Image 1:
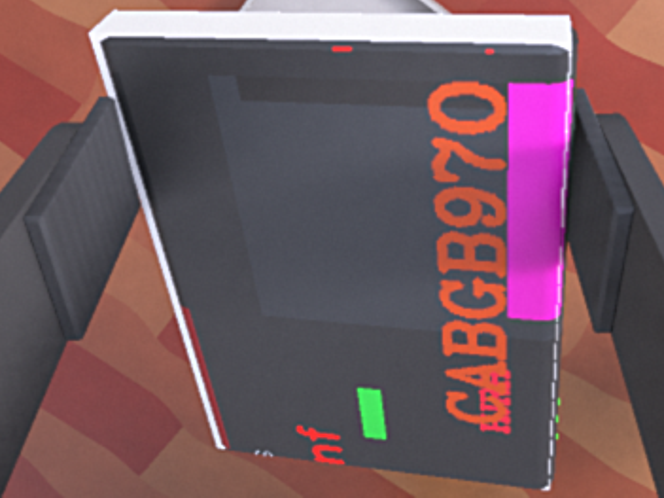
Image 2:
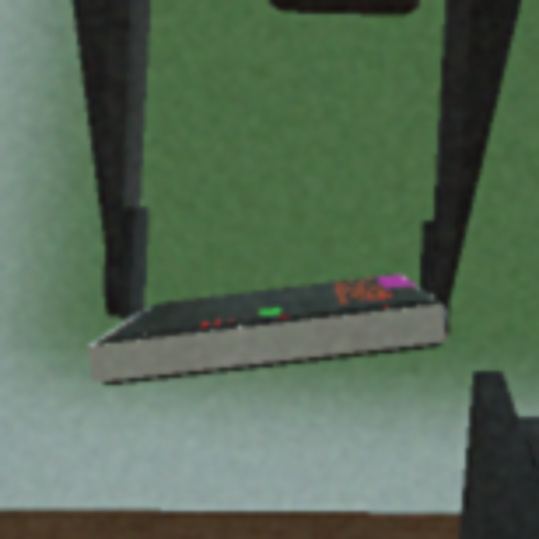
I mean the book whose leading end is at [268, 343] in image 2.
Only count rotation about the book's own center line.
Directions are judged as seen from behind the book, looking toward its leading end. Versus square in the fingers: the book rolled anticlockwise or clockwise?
clockwise
